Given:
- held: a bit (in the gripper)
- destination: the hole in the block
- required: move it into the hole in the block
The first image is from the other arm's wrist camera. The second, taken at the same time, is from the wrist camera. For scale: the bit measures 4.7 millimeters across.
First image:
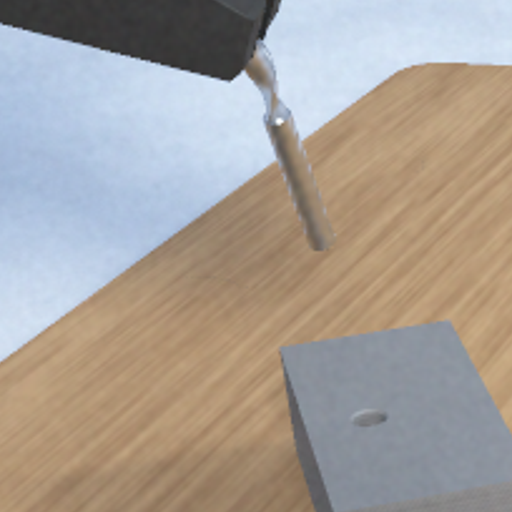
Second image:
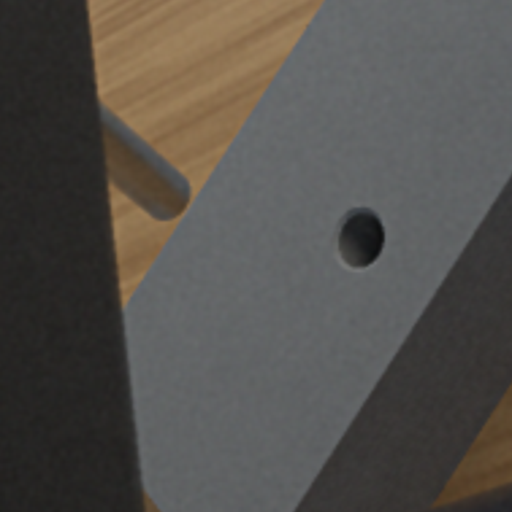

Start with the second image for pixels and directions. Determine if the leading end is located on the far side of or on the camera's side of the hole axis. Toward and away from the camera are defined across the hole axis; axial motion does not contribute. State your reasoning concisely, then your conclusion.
The second image: leading end at [168, 197], hole at [358, 239]
The first image: leading end at [323, 244], hole at [368, 417]
Let g be the gap along the axis, d the offset away from the second image's camera, and s the offset downward in the second image
s ≈ 2.8 mm
In the second image it looks 17.4 mm out along the axis: 0.6 g + 0.8 d - 0.01 s = 17.4
In the first image it looks 30.1 mm out along the axis: 0.9 g + 0.18 d + 0.41 s = 30.1
Solving: g = 32.7 mm, d = -2.8 mm
So: Camera's side
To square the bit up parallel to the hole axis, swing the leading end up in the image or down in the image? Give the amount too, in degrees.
Up, 10 deg
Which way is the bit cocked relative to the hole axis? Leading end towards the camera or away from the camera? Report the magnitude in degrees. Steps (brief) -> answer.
Leading end at [168, 197]
10 mm back along its center line: [124, 159]
If it were straight, that would be at [95, 169]
The difference has a component of 20.3 px towards the camera
At about 8.0 px/mm, that's 20.3 / 8.0 = 2.5 mm
Its back end leans asin(2.5 / 10) = 14° that way, so its leading end points away from the camera
So: Away, 14 deg
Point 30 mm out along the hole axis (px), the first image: [347, 260]
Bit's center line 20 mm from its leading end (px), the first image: [288, 147]
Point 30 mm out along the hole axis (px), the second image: [179, 168]
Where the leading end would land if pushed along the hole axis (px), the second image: [369, 272]
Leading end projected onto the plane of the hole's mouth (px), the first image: [348, 416]
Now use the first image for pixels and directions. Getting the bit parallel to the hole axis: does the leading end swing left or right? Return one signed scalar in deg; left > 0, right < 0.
9
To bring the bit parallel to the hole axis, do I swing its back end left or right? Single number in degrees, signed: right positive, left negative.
9
